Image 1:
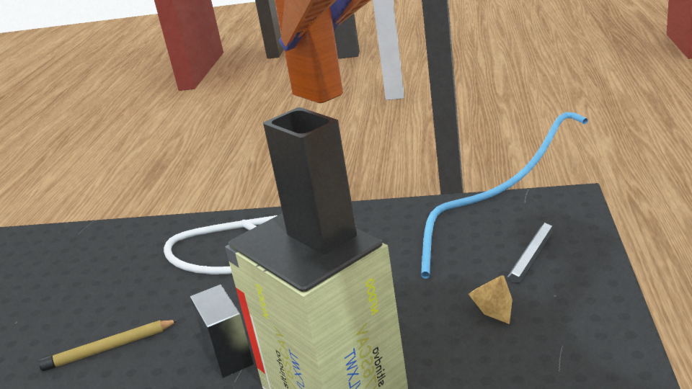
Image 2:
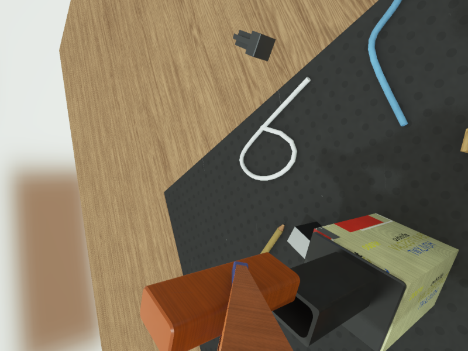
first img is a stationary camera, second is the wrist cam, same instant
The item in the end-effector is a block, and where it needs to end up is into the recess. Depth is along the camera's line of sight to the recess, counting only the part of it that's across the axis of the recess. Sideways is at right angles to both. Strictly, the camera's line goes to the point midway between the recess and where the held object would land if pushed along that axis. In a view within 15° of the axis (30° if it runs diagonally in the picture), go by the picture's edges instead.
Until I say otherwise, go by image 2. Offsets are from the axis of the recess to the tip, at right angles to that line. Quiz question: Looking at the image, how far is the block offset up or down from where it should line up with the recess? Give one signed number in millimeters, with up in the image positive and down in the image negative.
+18 mm

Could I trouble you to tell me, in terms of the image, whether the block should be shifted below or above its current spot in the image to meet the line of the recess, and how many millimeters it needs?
Below, 18 mm
